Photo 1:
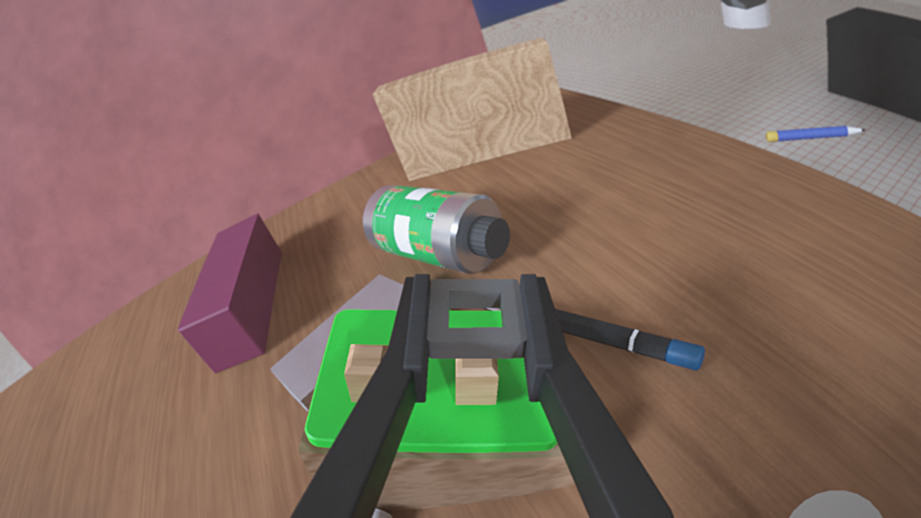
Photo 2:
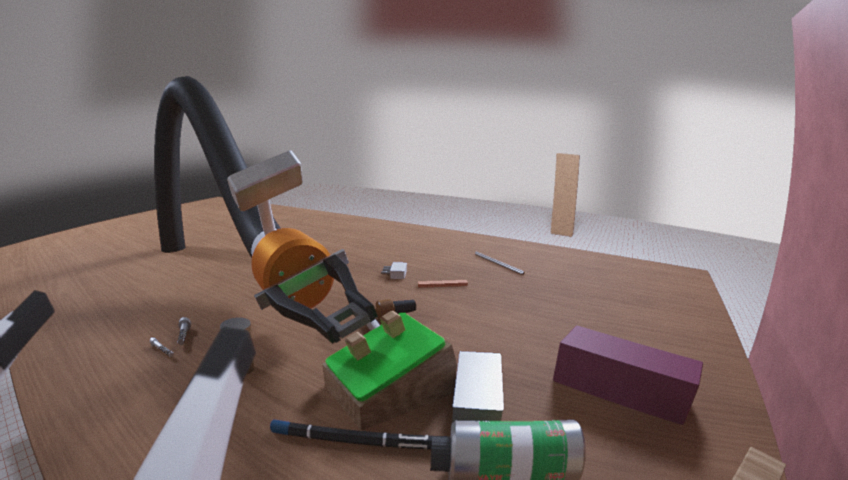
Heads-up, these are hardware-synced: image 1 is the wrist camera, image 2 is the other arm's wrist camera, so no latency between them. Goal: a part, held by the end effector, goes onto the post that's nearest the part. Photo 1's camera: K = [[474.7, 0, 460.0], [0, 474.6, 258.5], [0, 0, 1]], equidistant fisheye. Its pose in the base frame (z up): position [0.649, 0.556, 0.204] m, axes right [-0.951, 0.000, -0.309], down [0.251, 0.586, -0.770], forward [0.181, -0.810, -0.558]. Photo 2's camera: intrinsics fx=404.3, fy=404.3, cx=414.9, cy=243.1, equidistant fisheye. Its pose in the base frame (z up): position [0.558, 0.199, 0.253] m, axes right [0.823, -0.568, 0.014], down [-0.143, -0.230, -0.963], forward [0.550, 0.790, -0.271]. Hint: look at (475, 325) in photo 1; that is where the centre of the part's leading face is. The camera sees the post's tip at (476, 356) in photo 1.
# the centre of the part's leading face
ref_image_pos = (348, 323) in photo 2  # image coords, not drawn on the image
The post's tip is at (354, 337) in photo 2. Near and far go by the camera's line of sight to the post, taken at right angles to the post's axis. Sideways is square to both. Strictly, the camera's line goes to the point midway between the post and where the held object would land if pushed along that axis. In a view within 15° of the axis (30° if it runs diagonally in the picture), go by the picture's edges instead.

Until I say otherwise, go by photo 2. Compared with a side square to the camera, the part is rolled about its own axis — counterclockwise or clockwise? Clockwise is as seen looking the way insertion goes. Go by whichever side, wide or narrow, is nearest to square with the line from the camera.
counterclockwise
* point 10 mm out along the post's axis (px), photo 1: (477, 334)
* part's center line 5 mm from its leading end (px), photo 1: (475, 313)
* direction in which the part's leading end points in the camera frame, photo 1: [0.00, 0.81, 0.59]
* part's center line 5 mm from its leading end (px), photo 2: (346, 318)
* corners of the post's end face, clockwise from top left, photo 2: (346, 337), (356, 332), (361, 336), (351, 342)
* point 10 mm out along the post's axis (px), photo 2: (349, 327)
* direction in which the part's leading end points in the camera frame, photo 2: [0.24, 0.87, 0.43]
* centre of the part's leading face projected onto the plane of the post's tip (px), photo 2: (354, 336)
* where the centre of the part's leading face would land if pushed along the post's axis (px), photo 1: (474, 357)

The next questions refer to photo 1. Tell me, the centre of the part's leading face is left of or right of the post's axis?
left

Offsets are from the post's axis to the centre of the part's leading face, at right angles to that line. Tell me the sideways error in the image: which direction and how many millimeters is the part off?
Left, 0.7 mm
